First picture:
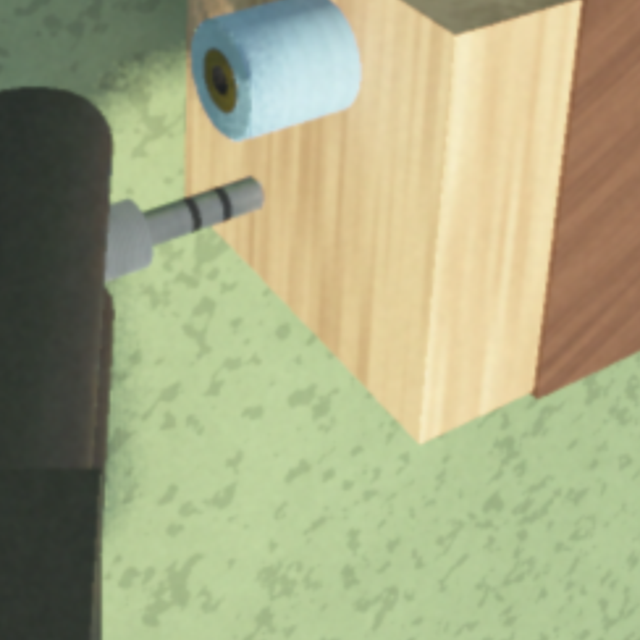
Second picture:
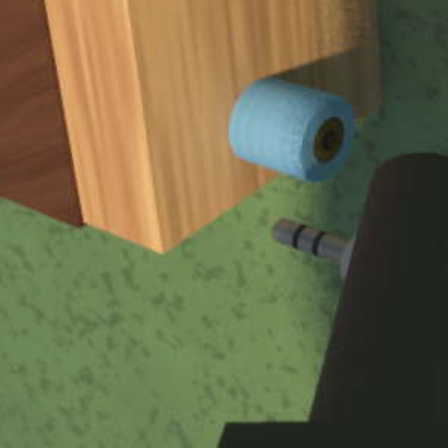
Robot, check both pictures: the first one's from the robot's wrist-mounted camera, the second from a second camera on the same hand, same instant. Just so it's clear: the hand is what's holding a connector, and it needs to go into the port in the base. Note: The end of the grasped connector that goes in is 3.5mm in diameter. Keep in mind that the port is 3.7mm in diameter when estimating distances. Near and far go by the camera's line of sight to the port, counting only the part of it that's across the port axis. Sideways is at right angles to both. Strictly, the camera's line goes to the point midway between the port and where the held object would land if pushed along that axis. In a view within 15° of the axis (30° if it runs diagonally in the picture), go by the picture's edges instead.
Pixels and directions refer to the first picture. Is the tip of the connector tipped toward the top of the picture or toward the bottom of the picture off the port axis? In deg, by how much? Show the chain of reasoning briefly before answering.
Tip at [258, 191]
10 mm back along its center line: [172, 220]
If it were straight, that would be at [172, 220]
The difference has a component of 0.6 px toward the bottom of the picture
At about 10.47 px/mm, that's 0.6 / 10.47 = 0.1 mm
Its back end leans asin(0.1 / 10) = 1° that way, so its tip points toward the top of the picture
=> 1° up
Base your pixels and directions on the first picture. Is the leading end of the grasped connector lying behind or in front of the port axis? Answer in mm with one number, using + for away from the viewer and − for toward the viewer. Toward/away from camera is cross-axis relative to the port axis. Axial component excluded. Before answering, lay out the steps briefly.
The first picture: tip at [258, 191], port at [220, 80]
The second picture: tip at [277, 228], port at [328, 139]
Let g be the gap along the axis, d the offset away from the first picture's camera, and s the offset downward in the first picture
s ≈ 12.5 mm
In the first picture it looks -0.8 mm out along the axis: 0.89 g + 0.45 d - 0.02 s = -0.8
In the second picture it looks 14.0 mm across the axis (down is positive): -0.96 d - 0.3 s = 14.0
Solving: g = 8.7 mm, d = -18.5 mm
=> -18.5
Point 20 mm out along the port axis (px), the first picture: [65, 124]
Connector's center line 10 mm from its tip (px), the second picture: [333, 248]
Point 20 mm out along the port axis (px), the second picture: [429, 170]
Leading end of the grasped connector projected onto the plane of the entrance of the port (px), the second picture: [231, 212]
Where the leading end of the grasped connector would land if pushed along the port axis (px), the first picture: [329, 167]
